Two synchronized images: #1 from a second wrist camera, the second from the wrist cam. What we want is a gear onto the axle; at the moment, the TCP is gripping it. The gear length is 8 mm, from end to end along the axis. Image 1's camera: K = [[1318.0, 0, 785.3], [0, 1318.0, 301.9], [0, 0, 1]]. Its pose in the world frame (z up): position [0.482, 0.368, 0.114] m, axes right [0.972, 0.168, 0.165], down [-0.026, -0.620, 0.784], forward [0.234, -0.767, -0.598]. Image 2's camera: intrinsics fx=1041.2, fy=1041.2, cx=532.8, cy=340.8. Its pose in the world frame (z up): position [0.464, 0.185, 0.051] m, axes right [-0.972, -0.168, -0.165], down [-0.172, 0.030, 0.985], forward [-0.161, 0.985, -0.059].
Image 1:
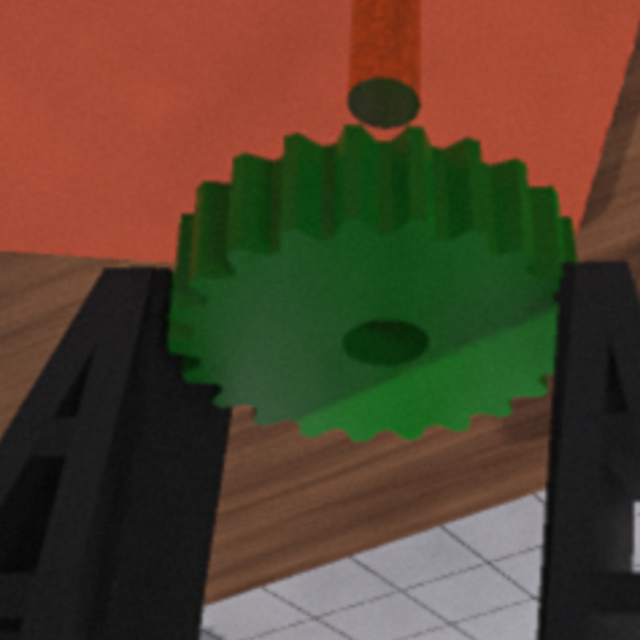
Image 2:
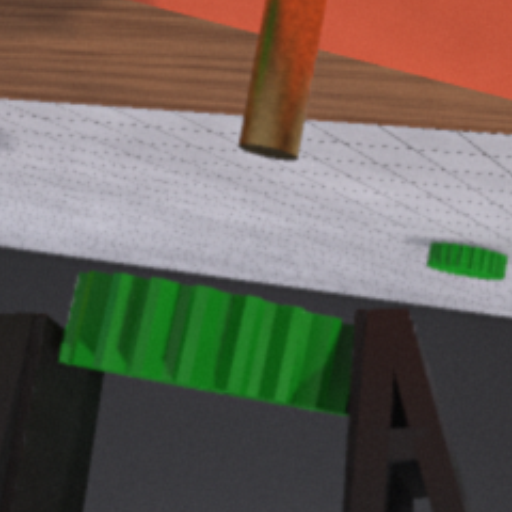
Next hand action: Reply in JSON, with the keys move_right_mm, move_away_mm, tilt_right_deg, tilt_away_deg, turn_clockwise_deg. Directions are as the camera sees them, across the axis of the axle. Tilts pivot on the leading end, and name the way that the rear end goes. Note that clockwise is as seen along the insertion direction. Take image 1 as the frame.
{"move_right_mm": -0.3, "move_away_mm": -0.5, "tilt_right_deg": -2, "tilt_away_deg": -3, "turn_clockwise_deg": 0}
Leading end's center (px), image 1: (384, 253)
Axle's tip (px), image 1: (384, 103)
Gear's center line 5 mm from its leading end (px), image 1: (385, 307)
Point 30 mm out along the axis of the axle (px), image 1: (376, 406)
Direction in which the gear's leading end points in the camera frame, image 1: [-0.18, -0.82, 0.55]
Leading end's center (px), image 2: (235, 308)
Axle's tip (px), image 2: (268, 152)
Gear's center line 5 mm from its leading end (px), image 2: (224, 358)
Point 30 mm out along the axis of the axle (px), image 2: (212, 454)
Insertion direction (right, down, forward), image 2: [0.16, -0.98, 0.06]
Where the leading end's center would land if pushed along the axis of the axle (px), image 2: (264, 150)
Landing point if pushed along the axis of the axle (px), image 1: (387, 108)
